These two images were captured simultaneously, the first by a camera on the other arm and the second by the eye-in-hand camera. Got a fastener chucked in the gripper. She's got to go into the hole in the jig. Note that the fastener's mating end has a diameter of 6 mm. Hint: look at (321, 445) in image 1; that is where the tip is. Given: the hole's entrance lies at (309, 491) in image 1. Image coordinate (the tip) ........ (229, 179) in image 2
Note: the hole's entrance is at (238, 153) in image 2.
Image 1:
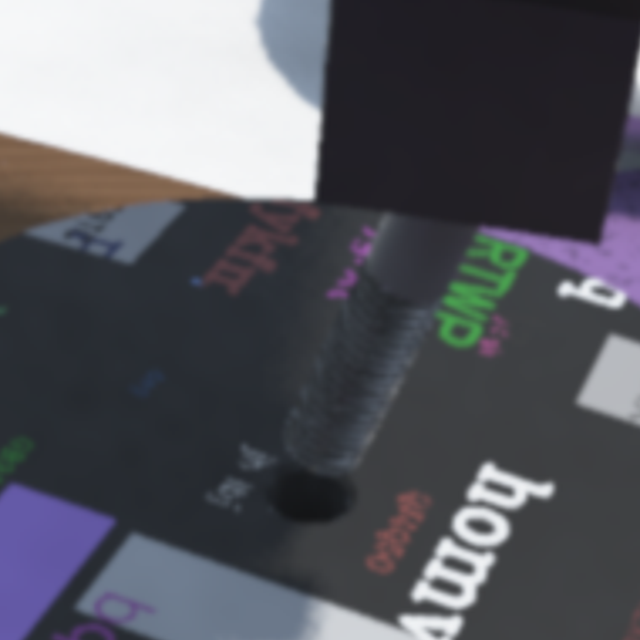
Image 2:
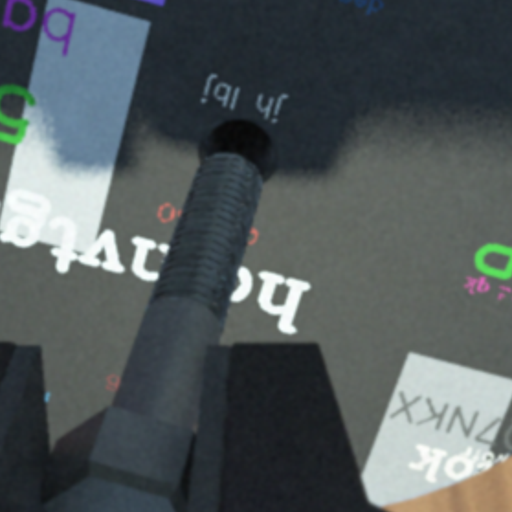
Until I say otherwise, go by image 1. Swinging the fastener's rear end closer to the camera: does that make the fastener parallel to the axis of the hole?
No

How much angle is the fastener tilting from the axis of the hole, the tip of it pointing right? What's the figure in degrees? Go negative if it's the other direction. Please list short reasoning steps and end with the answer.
Tip at (321, 445)
20 mm back along its center line: (419, 247)
If it were straight, that would be at (348, 207)
The difference has a component of 74.9 px right
At about 15.41 px/mm, that's 74.9 / 15.41 = 4.9 mm
Its rear end leans asin(4.9 / 20) = 14° that way, so its tip points left
So: -14

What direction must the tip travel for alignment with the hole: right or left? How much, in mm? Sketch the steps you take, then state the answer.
Tip at (321, 445), hole at (309, 491)
Gap along the axis ≈ 4.9 mm
Pushed straight in, it lands at (315, 497)
Its miss has a component of 6.4 px right
Scale that way ≈ 13.51 px/mm
Offset = 6.4 / 13.51 = 0.5 mm
So: 0.5 mm left
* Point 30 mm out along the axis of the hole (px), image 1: (348, 135)
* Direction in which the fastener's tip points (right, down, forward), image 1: [-0.19, 0.56, 0.81]
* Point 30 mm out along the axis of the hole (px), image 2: (207, 323)
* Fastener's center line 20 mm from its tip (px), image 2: (175, 348)
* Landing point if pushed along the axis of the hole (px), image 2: (233, 158)
